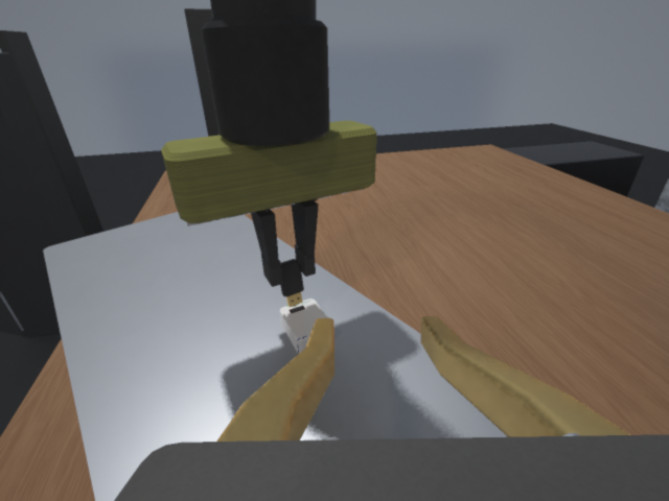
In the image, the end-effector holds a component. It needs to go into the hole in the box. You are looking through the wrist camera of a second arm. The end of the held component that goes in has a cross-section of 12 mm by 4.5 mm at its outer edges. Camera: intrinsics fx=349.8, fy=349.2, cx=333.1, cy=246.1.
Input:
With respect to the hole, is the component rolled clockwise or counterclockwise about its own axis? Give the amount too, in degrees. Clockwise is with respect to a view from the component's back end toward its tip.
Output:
1° counterclockwise
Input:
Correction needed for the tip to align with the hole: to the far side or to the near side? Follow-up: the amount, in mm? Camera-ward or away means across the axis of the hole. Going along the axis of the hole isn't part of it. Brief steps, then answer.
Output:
Tip at (295,303), hole at (297,309)
Gap along the axis ≈ 6.3 mm
Pushed straight in, it lands at (295,309)
Its miss has a component of 0.2 px to the near side
Scale that way ≈ 0.77 px/mm
Offset = 0.2 / 0.77 = 0.3 mm
Answer: 0.3 mm to the far side
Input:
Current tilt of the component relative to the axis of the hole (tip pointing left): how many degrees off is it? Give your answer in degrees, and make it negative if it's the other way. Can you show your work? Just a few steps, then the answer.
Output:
Tip at (295,303)
30 mm back along its center line: (290,273)
If it were straight, that would be at (292,273)
The difference has a component of 2.4 px left
At about 1.28 px/mm, that's 2.4 / 1.28 = 1.9 mm
Its back end leans asin(1.9 / 30) = 4° that way, so its tip points right
Answer: -4
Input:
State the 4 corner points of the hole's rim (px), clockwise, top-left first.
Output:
(288,309), (303,305), (305,308), (291,313)
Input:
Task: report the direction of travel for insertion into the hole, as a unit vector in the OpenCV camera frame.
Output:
[0.02, 0.87, 0.50]
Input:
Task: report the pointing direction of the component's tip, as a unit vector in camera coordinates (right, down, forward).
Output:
[0.08, 0.87, 0.48]
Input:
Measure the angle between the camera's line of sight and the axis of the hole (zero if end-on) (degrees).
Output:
50
